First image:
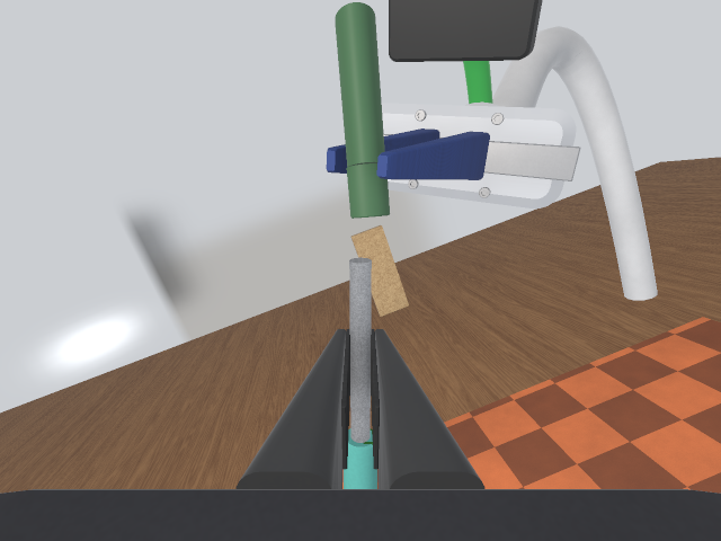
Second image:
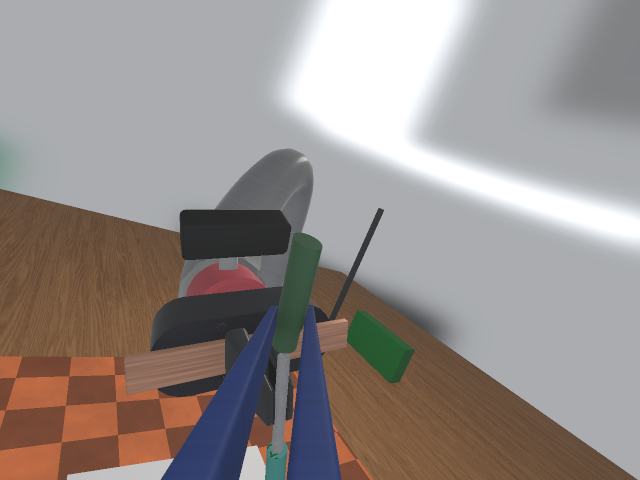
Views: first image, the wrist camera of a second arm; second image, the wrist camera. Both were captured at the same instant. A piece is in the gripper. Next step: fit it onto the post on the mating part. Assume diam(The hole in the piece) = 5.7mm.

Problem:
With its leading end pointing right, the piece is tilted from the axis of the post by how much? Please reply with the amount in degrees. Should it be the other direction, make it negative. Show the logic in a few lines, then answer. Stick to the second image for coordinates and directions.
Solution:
Leading end at [284, 345]
30 mm back along its center line: [299, 278]
If it were straight, that would be at [289, 274]
The difference has a component of 10.0 px right
At about 2.77 px/mm, that's 10.0 / 2.77 = 3.6 mm
Its back end leans asin(3.6 / 30) = 7° that way, so its leading end points left
Final answer: -7

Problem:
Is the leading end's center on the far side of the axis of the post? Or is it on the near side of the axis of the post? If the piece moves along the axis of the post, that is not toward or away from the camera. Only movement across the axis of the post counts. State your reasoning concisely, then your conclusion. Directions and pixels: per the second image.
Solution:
The second image: leading end at [284, 345], post at [283, 356]
The first image: leading end at [370, 216], post at [360, 260]
Let g be the gap along the axis, d the offset away from the second image's camera, and s the offset to the right in the second image
s ≈ -0.2 mm
In the second image it looks 4.0 mm out along the axis: 0.8 g + 0.6 d = 4.0
In the first image it looks 10.8 mm out along the axis: 0.97 g - 0.22 d + 0.09 s = 10.8
Solving: g = 9.7 mm, d = -6.3 mm
Final answer: near side

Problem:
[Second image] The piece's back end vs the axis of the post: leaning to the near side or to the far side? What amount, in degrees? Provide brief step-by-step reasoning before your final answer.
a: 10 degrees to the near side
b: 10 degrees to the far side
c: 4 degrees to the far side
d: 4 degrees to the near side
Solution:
If it were straight, the piece would be seen about 55° from end-on
It's seen about 51° from end-on
Its back end leans 55 - 51 = 4° to the near side, so its leading end points to the far side
Final answer: d

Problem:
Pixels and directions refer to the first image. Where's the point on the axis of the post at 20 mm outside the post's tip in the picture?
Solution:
[360, 174]

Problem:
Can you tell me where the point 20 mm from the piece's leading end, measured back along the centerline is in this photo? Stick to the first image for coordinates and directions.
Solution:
[363, 132]

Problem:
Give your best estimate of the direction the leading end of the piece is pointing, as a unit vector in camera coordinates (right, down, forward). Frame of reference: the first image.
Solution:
[0.08, 0.99, 0.15]

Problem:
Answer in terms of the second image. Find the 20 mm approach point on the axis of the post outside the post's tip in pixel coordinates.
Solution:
[287, 313]

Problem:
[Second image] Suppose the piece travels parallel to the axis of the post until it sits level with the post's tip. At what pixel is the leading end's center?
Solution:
[282, 366]

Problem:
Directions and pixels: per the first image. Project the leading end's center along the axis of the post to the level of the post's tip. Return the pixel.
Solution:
[370, 254]

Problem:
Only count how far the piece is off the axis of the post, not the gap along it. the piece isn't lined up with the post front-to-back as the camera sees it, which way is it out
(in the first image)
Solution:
back, away from the camera

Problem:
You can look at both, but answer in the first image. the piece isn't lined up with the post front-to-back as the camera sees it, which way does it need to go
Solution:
forward, toward the camera

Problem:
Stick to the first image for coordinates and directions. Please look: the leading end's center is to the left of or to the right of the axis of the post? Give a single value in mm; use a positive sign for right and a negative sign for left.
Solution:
+2.4

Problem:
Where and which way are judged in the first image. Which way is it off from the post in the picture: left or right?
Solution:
Right
